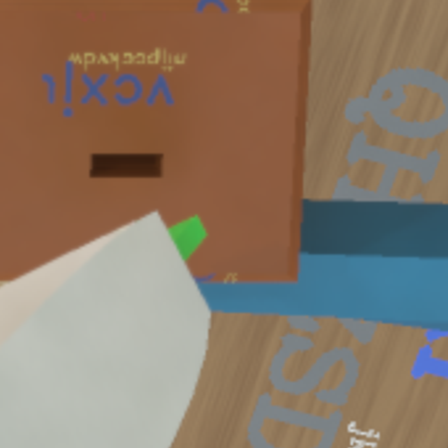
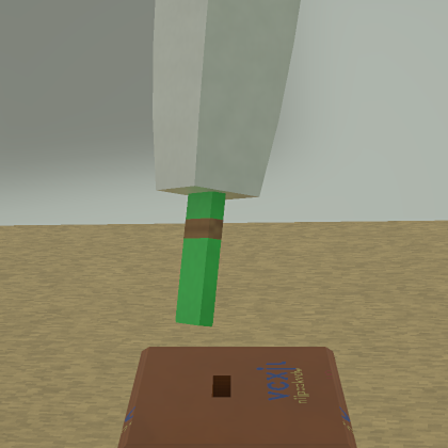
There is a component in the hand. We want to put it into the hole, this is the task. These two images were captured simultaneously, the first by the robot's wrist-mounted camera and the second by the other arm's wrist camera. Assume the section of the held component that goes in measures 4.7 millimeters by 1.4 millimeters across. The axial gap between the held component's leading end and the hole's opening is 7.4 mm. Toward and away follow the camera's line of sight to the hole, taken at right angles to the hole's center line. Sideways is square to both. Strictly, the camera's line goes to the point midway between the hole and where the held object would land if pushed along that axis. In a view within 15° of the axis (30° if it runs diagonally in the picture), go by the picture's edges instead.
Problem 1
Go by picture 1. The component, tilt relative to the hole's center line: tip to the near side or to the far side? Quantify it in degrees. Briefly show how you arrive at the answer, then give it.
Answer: Tip at x=172, y=238
30 mm back along its center line: x=59, y=368
If it were straight, that would be at x=248, y=434
The difference has a component of 109.5 px to the near side
At about 16.89 px/mm, that's 109.5 / 16.89 = 6.5 mm
Its tail end leans asin(6.5 / 30) = 13° that way, so its tip points to the far side
So: Far side, 13°
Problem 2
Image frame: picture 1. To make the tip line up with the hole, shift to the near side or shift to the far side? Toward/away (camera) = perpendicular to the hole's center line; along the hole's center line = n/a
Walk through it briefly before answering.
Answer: Picture 1: tip at x=172, y=238, hole at x=126, y=165
Picture 2: tip at x=193, y=324, hole at x=221, y=386
Let g be the gap along the axis, d the offset away from picture 1's camera, and s the offset to the right in picture 1
s ≈ 1.2 mm
In picture 1 it looks 5.6 mm out along the axis: 0.34 g + 0.94 d - 0.01 s = 5.6
In picture 2 it looks 5.7 mm out along the axis: 0.91 g - 0.15 d - 0.39 s = 5.7
Solving: g = 7.3 mm, d = 3.3 mm
So: Near side
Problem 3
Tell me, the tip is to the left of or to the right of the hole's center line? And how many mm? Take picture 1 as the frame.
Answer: Right, 1.2 mm
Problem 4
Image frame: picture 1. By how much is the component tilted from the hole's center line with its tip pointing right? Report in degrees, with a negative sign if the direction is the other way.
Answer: 16
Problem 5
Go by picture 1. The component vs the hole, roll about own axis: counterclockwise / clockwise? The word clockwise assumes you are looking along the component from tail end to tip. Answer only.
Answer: Counterclockwise
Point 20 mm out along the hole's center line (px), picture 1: x=165, y=271
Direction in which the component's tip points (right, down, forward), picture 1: [0.34, -0.12, 0.93]
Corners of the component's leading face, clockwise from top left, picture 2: x=175, y=322, x=188, y=323, x=212, y=326, x=199, y=325
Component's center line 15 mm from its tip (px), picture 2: x=209, y=167
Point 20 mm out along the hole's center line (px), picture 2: x=220, y=188
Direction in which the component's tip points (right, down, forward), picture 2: [-0.10, 0.99, -0.08]
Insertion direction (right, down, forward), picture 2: [0.00, 0.96, 0.27]
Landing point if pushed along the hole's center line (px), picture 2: x=194, y=396
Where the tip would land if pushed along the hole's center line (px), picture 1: x=157, y=200
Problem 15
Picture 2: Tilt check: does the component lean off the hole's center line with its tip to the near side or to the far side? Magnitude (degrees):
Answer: Near side, 20°
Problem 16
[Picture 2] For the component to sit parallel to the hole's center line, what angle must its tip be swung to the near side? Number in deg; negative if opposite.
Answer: -20
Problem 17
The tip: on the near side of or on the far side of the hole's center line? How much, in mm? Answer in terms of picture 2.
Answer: Near side, 2.2 mm
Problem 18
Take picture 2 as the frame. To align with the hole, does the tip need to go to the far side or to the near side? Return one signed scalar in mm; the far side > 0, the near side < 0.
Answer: 2.2
